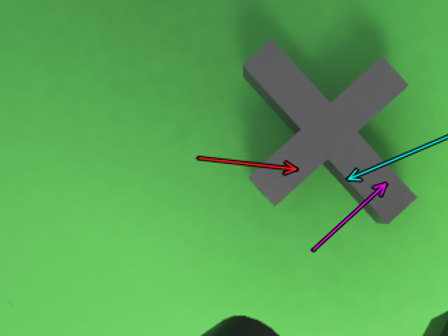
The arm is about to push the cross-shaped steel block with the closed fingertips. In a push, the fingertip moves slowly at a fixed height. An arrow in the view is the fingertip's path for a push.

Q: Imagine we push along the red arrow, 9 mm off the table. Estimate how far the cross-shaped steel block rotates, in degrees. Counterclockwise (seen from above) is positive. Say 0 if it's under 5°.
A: 23
